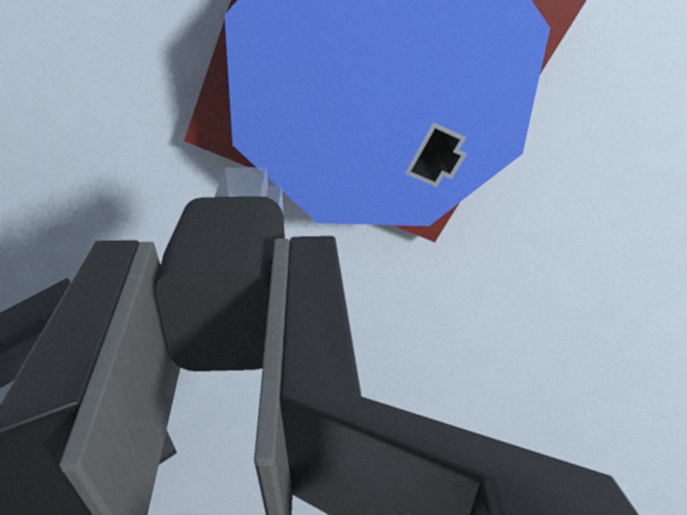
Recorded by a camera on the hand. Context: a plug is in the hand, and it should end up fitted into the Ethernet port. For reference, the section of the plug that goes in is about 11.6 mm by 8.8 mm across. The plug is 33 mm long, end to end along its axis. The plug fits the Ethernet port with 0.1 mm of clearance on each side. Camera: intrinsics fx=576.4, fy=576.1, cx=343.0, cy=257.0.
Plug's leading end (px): (249,199)
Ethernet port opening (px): (435,155)
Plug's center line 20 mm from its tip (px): (232,264)
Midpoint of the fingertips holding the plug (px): (226,296)
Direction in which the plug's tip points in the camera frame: [-0.03, -0.53, 0.85]
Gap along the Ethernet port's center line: 39 mm
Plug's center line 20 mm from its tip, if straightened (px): (232,264)
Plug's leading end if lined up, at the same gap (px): (471,240)
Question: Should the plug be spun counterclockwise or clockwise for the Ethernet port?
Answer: Clockwise
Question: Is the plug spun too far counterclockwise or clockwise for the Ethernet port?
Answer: Counterclockwise
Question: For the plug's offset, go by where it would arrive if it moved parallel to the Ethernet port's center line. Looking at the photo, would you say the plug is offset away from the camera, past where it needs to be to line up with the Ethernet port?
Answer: No
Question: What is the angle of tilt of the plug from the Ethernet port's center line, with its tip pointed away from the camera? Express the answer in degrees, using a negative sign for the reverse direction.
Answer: 0
